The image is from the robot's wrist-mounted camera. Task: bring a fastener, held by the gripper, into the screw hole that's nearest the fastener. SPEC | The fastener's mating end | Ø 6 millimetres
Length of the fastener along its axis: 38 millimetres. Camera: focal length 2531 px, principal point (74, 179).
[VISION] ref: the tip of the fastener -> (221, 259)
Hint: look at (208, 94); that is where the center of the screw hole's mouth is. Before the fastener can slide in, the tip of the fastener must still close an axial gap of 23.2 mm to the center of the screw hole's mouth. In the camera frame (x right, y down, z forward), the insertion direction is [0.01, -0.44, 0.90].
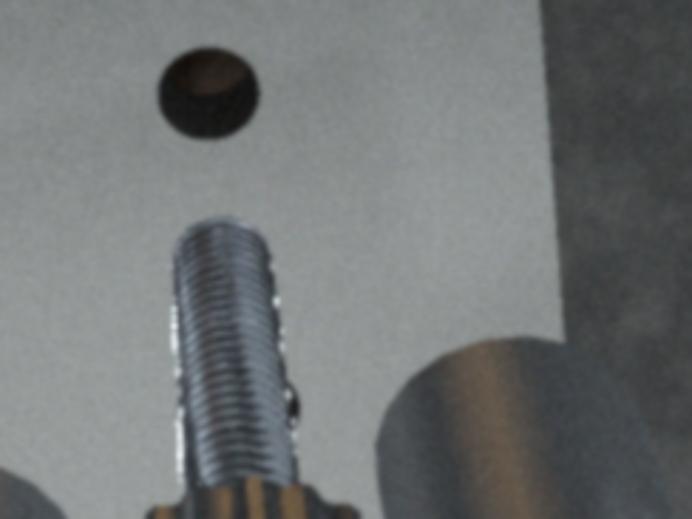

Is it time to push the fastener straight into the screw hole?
Yes. It's lined up and straight, so slide it straight in.

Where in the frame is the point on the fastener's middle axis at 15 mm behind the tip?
(232, 392)

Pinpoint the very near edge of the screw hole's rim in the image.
(204, 46)

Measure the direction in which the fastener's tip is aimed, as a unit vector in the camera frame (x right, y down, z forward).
[0.01, -0.44, 0.90]

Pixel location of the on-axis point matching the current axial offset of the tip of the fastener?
(221, 259)

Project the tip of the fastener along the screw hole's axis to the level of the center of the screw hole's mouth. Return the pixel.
(208, 94)
